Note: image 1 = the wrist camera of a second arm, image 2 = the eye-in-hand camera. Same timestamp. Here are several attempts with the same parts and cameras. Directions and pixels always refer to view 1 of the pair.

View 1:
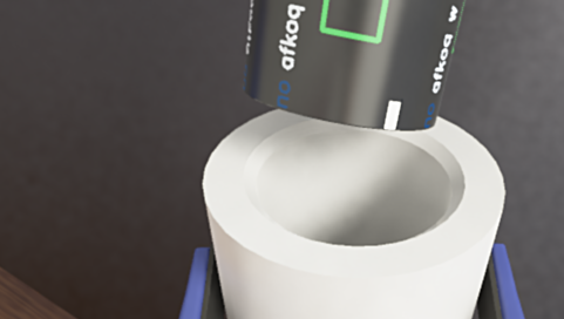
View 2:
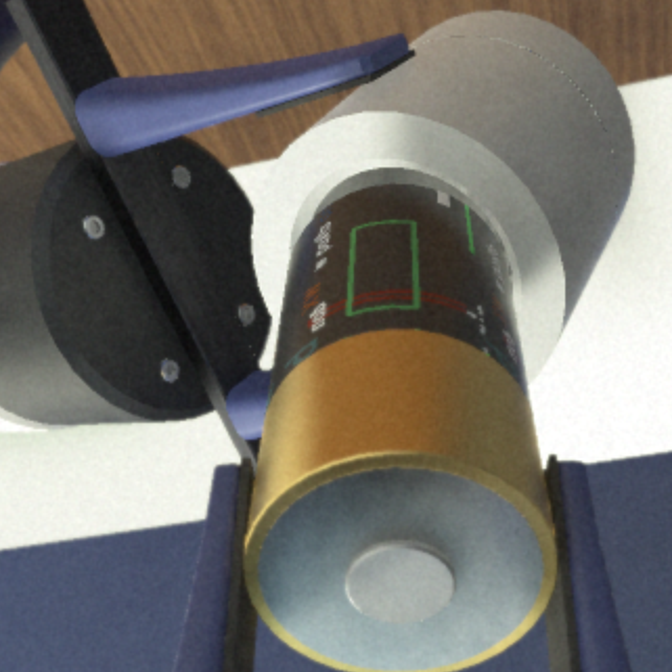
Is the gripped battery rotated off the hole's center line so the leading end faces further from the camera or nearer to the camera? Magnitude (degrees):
20° nearer
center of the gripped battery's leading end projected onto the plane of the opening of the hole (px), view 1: [339, 157]
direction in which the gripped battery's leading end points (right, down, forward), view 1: [-0.17, 0.88, 0.45]

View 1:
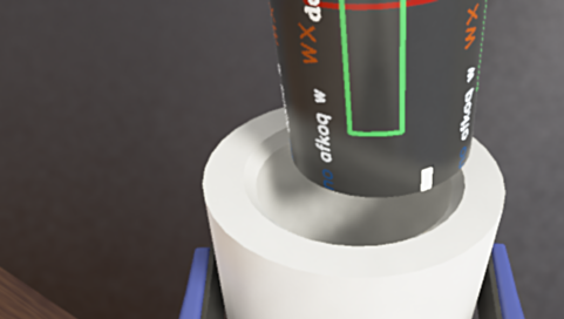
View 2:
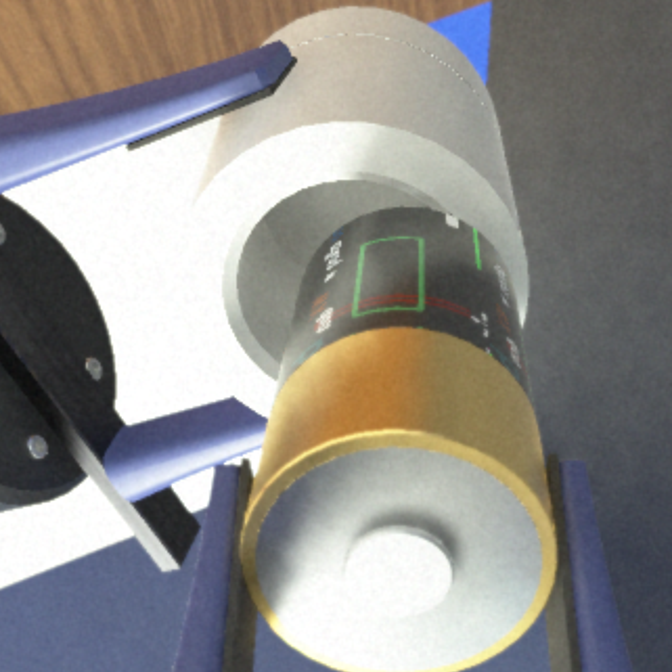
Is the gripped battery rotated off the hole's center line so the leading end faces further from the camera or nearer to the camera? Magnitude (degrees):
0°
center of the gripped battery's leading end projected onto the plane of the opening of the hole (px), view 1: [379, 152]
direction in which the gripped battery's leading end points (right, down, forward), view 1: [0.06, 0.69, 0.72]

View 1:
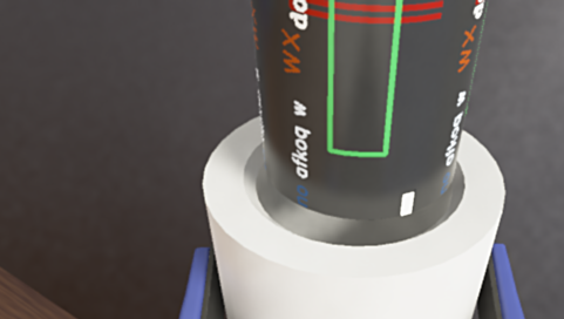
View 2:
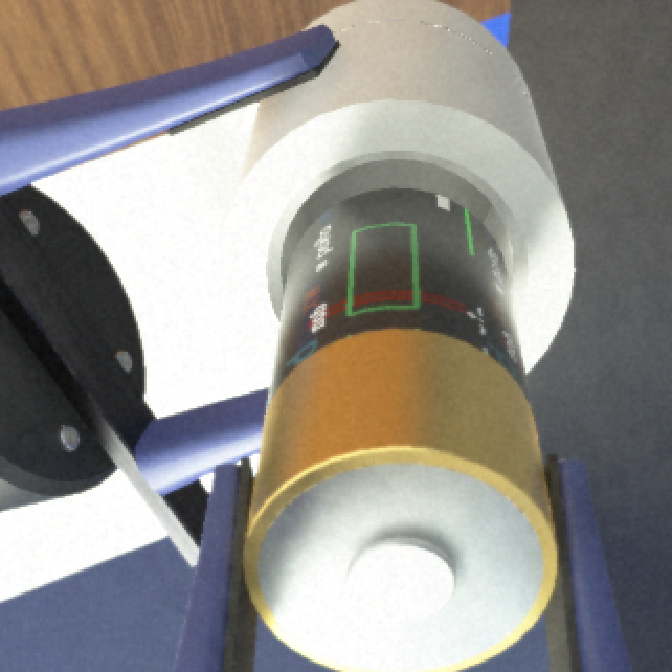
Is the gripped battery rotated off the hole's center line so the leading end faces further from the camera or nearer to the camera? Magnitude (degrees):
0°
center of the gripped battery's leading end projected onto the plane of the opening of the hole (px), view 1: [358, 173]
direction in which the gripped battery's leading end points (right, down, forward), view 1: [-0.03, 0.69, 0.73]

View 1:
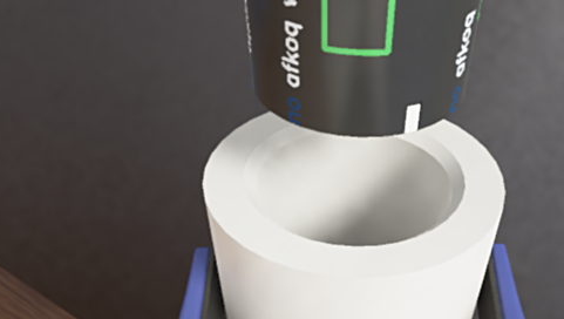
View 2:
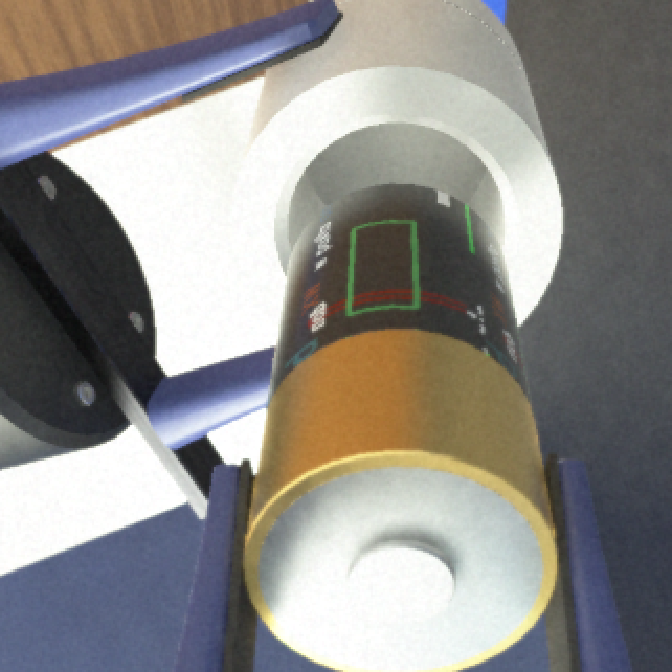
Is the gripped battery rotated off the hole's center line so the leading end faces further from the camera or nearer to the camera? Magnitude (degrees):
0°
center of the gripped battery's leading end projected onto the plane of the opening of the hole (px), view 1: [354, 172]
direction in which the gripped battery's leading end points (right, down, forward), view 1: [-0.03, 0.69, 0.73]
